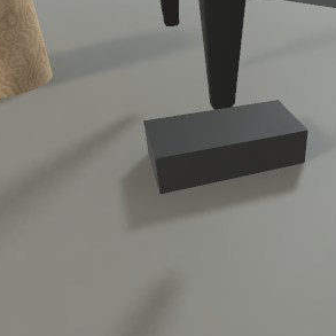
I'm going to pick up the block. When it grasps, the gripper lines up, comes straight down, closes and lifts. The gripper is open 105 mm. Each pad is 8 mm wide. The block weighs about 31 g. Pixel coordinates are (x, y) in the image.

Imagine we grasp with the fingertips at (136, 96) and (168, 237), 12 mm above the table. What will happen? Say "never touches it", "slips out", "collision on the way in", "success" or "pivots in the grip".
success
